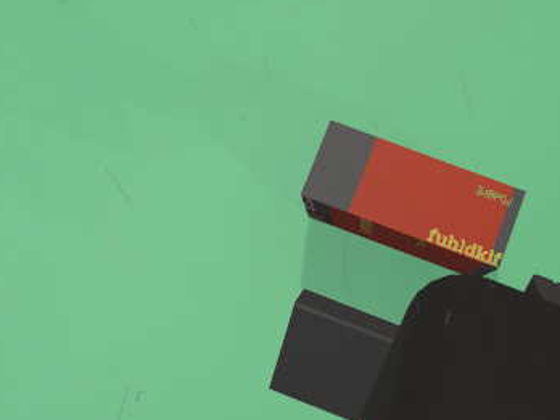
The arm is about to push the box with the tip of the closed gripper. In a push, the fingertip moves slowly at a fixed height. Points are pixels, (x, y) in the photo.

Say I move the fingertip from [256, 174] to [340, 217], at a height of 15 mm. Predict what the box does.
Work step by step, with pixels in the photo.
In the photo, it goes mostly right.
The center of mass is at [408, 205].
The push's line passes below the center of mass.
Pushing right, below the center of mass, turns it counterclockwise.
Answer: It slides, and turns counterclockwise by about 15° (seen from above).
